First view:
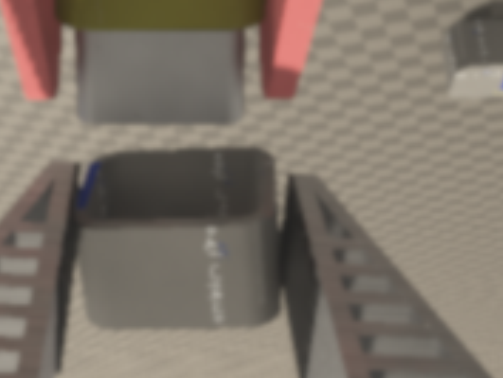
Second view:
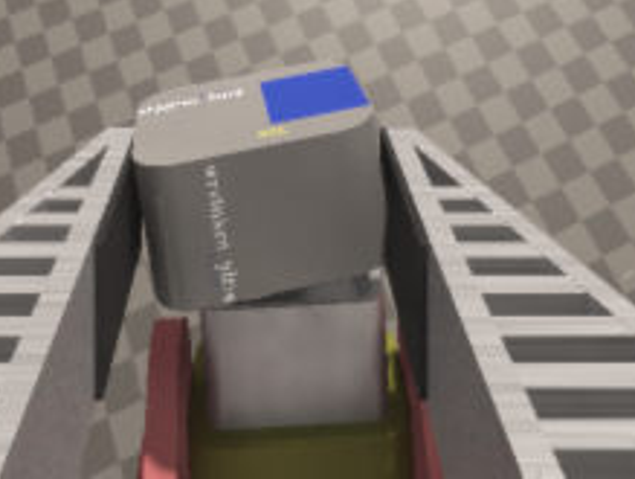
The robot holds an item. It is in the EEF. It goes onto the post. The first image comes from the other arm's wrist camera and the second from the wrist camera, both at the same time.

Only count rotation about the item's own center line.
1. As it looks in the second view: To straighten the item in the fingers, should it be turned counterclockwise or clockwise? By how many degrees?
6 degrees clockwise
